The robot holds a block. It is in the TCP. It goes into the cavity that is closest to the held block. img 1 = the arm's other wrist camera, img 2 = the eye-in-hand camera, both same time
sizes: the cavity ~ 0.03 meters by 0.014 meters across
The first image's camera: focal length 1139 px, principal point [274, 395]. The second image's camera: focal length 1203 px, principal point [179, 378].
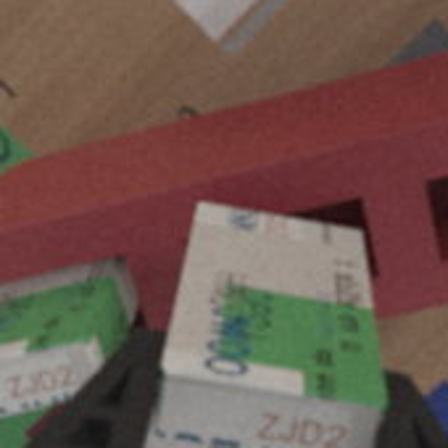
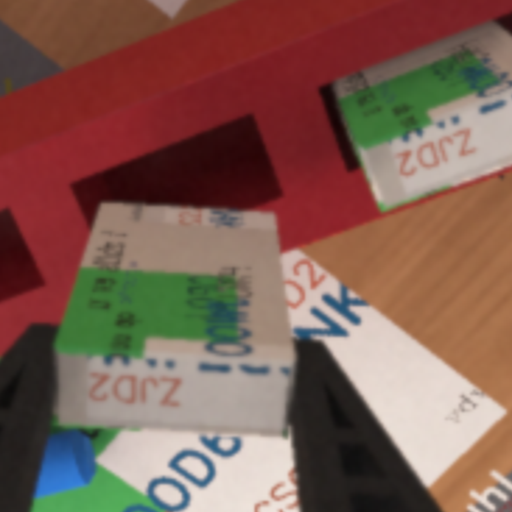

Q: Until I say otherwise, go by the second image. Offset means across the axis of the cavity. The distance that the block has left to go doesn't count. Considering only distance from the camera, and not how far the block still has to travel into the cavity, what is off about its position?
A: It is too far from the camera
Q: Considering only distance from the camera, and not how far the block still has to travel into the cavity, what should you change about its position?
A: Move it closer to the camera
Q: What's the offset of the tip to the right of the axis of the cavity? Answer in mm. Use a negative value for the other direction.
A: 1.8
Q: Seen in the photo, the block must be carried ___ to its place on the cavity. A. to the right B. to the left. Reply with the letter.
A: B
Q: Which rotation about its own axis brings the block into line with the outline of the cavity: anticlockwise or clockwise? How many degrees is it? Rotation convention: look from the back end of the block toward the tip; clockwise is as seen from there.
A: 25 deg anticlockwise
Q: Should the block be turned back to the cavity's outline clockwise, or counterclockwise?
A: counterclockwise
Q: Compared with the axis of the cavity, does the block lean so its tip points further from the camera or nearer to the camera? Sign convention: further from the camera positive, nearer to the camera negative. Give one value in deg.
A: 2
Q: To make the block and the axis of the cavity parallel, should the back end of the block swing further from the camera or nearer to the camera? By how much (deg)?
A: 2 deg further
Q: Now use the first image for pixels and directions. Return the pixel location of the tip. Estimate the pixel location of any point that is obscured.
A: [275, 243]
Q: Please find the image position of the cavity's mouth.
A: [281, 258]
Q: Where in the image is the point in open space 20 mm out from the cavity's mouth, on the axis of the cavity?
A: [279, 302]
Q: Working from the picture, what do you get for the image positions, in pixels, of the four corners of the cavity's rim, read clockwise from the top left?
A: [182, 239], [361, 196], [380, 276], [206, 317]
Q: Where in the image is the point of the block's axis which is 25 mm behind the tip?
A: [272, 309]
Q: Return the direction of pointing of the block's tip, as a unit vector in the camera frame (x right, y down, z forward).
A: [0.02, -0.47, 0.88]
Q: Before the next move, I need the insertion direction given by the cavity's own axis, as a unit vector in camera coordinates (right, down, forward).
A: [0.02, -0.44, 0.90]
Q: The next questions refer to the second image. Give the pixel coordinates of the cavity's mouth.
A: [176, 190]
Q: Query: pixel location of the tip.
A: [186, 237]
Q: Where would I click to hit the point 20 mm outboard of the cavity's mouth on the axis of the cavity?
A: [173, 233]
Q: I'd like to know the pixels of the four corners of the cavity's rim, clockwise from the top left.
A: [68, 183], [252, 112], [284, 196], [105, 263]
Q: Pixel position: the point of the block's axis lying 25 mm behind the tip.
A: [181, 294]
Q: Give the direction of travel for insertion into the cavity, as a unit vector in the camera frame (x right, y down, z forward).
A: [0.02, -0.44, 0.90]
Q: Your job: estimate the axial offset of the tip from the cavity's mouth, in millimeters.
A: 7.7
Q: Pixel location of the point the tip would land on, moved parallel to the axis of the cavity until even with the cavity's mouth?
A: [186, 220]
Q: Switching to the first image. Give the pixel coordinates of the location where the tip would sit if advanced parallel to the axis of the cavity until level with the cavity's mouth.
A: [276, 228]
